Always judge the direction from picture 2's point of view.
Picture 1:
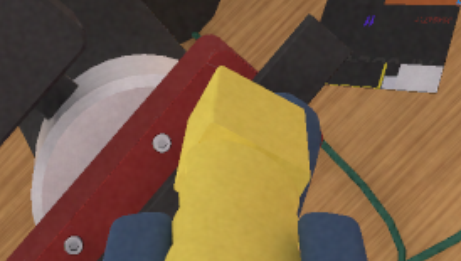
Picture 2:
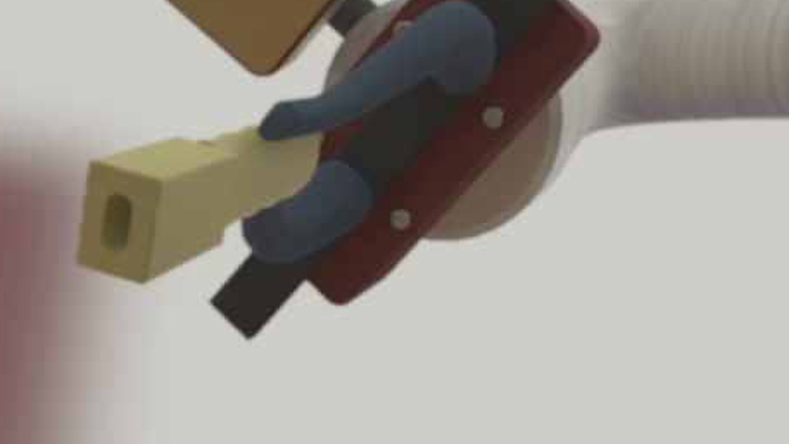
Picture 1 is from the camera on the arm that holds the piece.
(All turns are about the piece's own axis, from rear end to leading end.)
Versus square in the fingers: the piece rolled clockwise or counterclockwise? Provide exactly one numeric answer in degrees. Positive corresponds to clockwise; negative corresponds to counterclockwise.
-29
